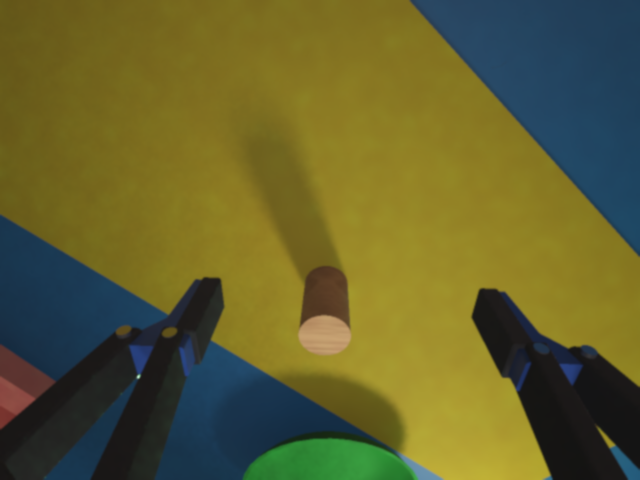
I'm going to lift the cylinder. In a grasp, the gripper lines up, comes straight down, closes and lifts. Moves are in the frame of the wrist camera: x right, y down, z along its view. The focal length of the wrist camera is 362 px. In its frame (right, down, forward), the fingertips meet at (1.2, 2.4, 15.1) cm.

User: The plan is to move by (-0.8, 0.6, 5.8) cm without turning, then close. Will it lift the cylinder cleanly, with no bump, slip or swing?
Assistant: Yes

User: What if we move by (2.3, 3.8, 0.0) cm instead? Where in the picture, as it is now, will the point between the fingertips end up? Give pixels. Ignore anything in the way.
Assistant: (403, 388)

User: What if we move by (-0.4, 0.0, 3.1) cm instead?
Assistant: (334, 288)

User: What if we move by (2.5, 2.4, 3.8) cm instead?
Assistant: (389, 331)
